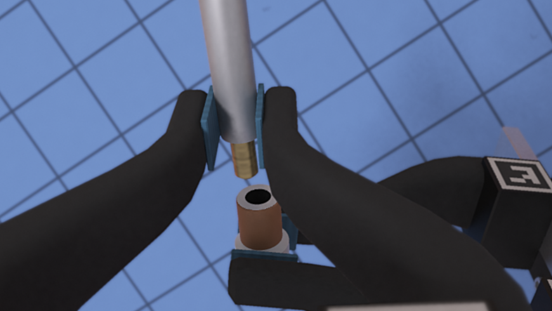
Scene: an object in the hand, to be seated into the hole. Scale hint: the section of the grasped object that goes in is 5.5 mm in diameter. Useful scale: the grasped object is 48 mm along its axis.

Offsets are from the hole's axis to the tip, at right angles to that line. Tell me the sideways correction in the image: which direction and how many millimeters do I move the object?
Right, 2.1 mm

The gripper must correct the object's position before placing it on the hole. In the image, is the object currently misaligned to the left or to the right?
To the left

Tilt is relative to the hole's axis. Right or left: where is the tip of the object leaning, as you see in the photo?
right

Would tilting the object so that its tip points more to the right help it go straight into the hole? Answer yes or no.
no

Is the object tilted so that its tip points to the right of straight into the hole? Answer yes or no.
yes
